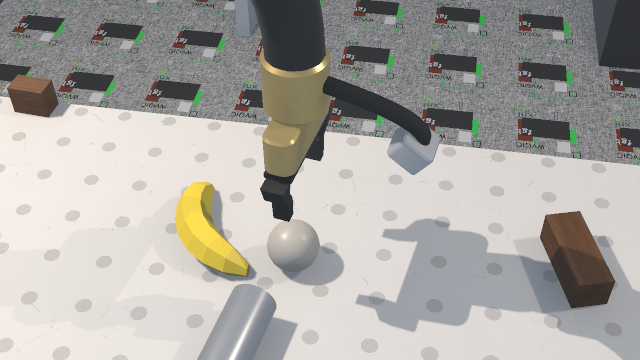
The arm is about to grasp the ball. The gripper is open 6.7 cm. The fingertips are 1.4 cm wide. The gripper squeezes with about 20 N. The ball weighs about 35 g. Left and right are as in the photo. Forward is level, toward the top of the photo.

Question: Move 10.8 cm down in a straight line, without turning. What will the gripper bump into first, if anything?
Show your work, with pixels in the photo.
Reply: Path of the gripper's tip: [299, 184] to [302, 266]
Height above the table: 9.7 cm to -1.2 cm
After 9.6 cm, the body of the gripper hits the ball at [293, 229].
Answer: The ball
